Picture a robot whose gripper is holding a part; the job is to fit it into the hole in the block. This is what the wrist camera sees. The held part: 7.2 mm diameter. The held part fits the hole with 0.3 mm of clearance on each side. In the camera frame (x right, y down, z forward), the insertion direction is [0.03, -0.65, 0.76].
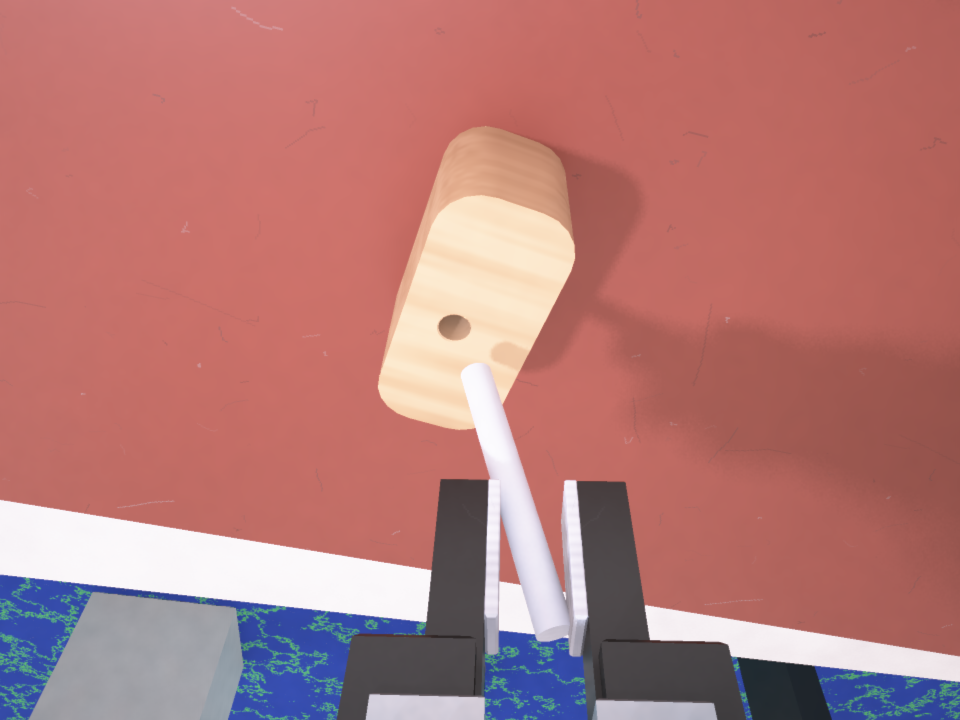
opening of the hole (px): x=454, y=328
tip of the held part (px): x=475, y=373
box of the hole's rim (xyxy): [438, 315, 470, 341]
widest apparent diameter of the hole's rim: 32 px
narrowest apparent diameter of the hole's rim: 26 px
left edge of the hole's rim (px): x=438, y=327
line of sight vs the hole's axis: 38°
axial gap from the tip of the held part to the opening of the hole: 11.2 mm
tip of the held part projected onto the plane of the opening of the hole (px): x=477, y=343
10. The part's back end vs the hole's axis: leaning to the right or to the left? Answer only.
right
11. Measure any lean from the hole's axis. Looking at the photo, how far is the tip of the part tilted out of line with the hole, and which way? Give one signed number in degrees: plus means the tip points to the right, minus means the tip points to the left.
-16°
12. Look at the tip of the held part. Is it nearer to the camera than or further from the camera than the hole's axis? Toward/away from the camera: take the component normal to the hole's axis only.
further
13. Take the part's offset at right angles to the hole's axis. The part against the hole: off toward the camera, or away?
away
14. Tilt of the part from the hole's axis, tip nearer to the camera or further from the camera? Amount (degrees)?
8° nearer
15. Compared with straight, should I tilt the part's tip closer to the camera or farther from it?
Farther from the camera.
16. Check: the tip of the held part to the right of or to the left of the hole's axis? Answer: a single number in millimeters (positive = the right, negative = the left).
6.0
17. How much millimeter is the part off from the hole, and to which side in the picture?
6.0 mm to the right
